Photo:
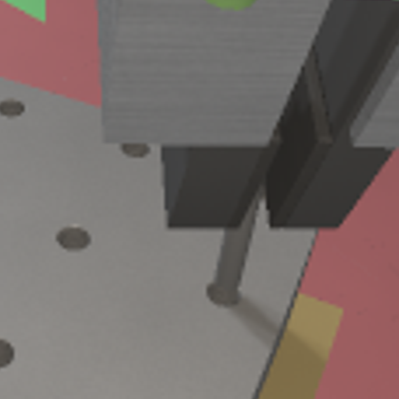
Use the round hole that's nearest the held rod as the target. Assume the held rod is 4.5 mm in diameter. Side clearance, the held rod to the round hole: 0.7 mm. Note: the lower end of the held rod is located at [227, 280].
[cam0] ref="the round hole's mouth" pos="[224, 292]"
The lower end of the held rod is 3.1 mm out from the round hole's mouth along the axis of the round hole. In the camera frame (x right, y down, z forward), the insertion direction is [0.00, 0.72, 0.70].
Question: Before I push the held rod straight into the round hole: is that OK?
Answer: Yes. It's lined up and straight, so guide it straight in.
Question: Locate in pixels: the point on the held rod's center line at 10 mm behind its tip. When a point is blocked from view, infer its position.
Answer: [236, 238]
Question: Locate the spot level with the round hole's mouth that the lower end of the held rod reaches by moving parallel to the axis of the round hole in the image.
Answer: [224, 292]
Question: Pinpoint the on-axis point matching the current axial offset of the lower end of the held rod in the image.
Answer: [227, 280]
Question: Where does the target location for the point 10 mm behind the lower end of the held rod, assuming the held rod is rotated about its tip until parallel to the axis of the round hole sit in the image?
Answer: [237, 238]
